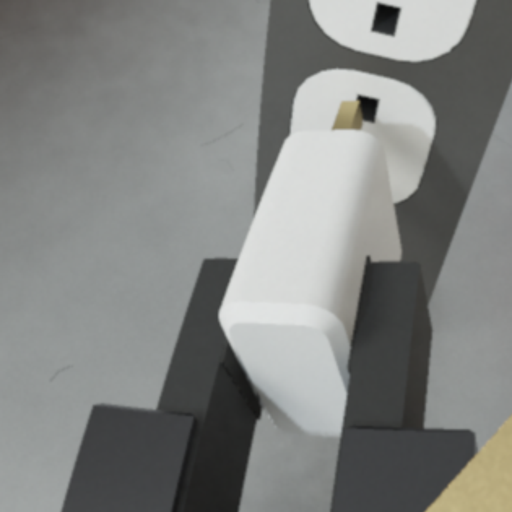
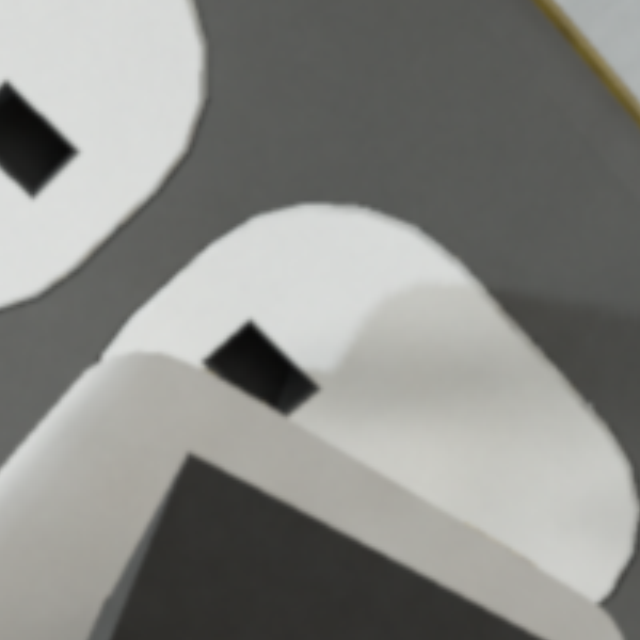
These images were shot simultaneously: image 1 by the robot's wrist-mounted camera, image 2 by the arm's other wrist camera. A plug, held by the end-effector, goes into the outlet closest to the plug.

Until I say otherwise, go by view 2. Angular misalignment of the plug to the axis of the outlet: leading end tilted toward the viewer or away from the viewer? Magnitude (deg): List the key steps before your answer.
If it were straight, the plug would be seen about 28° from end-on
It's seen about 27° from end-on
Its tail end leans 28 - 27 = 1° toward the viewer, so its leading end points away from the viewer
Answer: away, 1°
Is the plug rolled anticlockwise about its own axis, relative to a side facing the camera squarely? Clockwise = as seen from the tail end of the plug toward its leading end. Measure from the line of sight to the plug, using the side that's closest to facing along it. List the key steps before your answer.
Across its leading end, its midline runs from (189, 385) to (522, 580)
Square to the camera, that would run from (176, 414) to (538, 554)
So it's rolled about 10° clockwise
Answer: no
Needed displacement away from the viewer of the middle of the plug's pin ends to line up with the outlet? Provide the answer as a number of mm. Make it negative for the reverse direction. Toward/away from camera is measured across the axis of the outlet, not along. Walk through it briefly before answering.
View 2: leading end at (358, 483), outlet at (363, 477)
View 1: leading end at (359, 150), outlet at (358, 144)
Let g be the gap along the axis, d the offset away from view 2's camera, and s the offset to the right in view 2
s ≈ -0.3 mm
In view 2 it looks 0.5 mm out along the axis: 0.47 g + 0.88 d = 0.5
In view 1 it looks 1.4 mm out along the axis: 0.69 g + 0.45 d + 0.56 s = 1.4
Solving: g = 2.9 mm, d = -1.0 mm
Answer: 1.0
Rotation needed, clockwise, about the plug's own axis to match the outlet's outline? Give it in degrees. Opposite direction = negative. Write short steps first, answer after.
Across its leading end, its midline runs from (189, 385) to (522, 580)
Matched to the outlet, that would run from (224, 341) to (484, 616)
So it's rolled about 18° anticlockwise
Answer: 18
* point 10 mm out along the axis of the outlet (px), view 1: (351, 174)
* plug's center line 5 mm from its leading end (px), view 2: (345, 514)
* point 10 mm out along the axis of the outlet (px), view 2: (350, 544)
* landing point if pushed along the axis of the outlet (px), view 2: (362, 464)
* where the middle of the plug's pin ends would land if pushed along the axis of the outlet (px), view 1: (361, 142)
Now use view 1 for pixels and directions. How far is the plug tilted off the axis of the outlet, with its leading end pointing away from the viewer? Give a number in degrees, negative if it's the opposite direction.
4
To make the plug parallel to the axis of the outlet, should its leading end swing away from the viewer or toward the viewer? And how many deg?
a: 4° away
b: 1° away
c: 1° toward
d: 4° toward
d
